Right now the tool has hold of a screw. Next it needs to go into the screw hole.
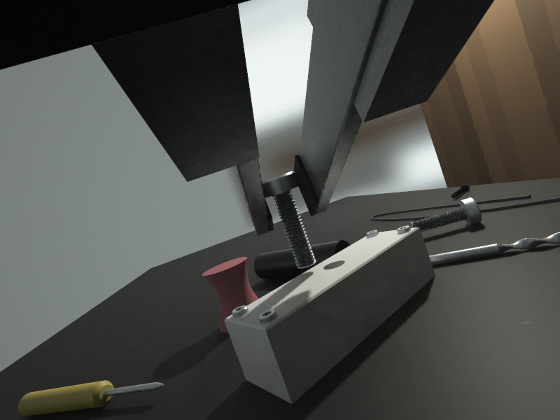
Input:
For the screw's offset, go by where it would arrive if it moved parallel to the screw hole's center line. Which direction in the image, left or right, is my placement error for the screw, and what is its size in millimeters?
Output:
Left, 12 mm
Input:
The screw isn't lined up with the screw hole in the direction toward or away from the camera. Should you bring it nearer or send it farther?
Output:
Nearer
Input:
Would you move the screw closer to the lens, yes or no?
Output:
Yes
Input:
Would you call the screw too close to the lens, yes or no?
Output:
No
